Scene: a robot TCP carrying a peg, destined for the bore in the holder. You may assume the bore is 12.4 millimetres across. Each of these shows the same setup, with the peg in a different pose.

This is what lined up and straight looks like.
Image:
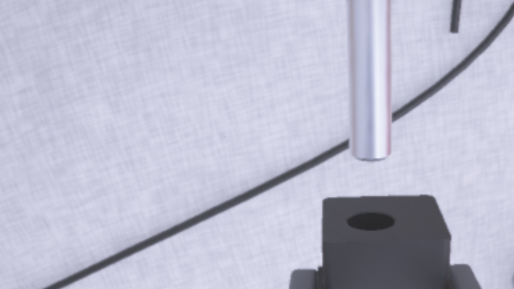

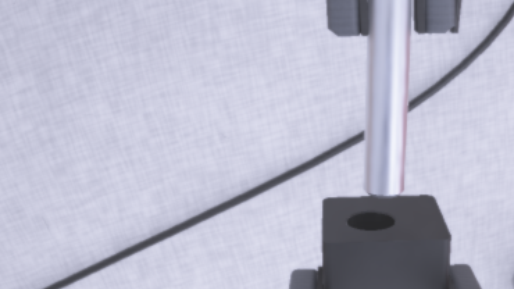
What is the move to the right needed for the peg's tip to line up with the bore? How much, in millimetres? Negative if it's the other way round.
-3.2

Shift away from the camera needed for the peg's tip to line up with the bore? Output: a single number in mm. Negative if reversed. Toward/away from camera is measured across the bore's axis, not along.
-0.2

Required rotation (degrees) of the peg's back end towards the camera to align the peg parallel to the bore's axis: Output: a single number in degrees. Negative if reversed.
1

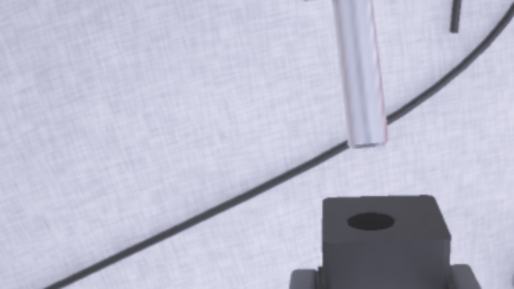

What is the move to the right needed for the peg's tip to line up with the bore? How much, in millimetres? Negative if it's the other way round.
0.4

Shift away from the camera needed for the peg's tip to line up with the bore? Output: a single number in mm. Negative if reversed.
-4.6

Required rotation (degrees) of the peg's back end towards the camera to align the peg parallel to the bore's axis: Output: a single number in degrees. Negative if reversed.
15
